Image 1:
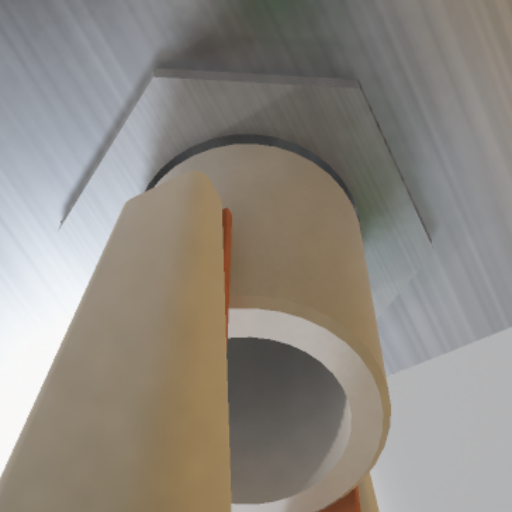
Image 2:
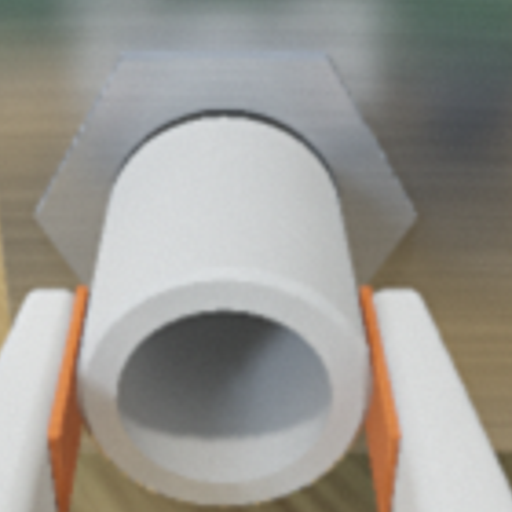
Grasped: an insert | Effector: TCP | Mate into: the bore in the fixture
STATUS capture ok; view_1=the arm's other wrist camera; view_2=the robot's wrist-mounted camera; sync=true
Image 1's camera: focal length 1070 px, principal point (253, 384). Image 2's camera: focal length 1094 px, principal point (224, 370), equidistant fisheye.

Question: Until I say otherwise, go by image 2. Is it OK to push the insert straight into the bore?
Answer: Yes. It's lined up and straight, so push it straight in.
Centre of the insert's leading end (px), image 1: (247, 251)
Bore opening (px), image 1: (247, 242)
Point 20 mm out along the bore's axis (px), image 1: (246, 338)
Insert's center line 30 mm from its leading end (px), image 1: (246, 412)
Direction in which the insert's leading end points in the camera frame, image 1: [0.00, -0.58, 0.81]
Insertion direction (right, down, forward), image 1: [0.00, -0.58, 0.81]
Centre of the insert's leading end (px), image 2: (224, 225)
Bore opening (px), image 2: (225, 216)
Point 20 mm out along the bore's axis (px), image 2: (224, 313)
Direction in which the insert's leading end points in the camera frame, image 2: [0.00, -0.58, 0.81]
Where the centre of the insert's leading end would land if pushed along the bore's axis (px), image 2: (224, 216)
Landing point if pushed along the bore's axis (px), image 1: (247, 242)

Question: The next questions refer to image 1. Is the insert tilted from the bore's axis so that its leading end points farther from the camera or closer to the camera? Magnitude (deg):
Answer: 0°
